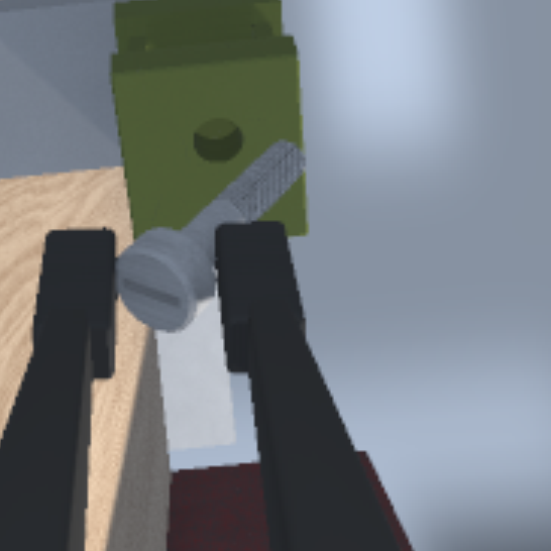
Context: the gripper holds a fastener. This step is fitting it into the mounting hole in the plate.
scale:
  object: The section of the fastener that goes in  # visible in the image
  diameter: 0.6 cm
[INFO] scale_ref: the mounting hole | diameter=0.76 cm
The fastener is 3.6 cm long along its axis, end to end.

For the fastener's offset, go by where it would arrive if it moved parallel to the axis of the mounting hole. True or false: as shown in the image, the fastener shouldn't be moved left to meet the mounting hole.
False

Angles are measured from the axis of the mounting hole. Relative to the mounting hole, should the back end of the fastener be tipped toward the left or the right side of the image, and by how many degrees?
Toward the right side, 33 degrees

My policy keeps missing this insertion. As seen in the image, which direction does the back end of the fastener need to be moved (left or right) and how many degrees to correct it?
Right, 33 degrees

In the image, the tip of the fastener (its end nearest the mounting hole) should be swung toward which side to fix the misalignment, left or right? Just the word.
left
